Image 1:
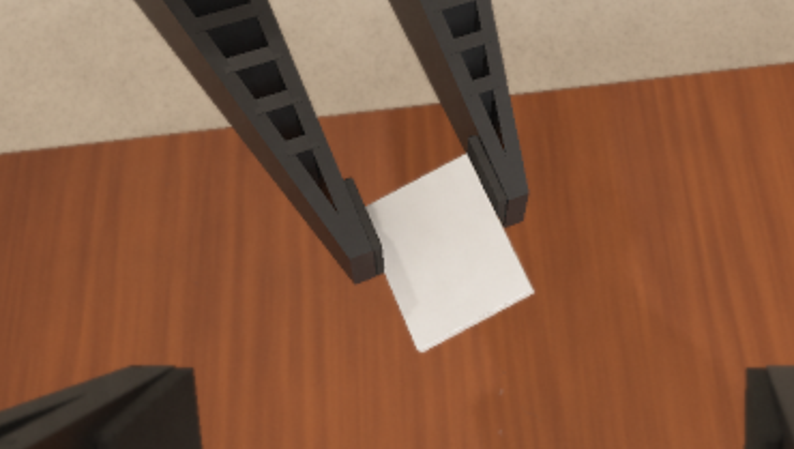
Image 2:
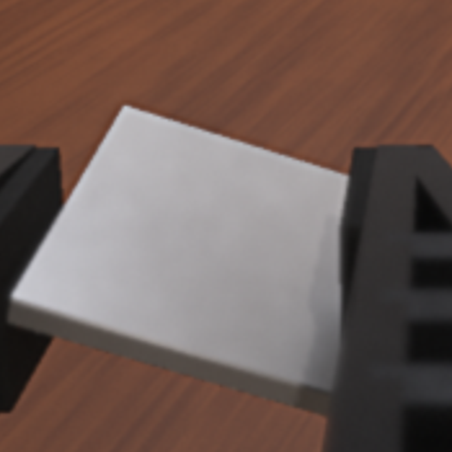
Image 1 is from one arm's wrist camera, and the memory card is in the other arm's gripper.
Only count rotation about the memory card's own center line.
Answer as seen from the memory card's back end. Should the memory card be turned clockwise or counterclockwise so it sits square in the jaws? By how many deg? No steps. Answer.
counterclockwise, 19 degrees

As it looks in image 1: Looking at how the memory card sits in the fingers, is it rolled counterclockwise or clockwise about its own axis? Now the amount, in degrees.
counterclockwise, 19 degrees

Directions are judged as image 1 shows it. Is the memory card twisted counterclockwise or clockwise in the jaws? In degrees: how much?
counterclockwise, 19 degrees

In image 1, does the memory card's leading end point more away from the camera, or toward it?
toward

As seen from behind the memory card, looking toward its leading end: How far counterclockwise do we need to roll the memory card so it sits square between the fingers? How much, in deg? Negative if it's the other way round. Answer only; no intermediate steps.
19
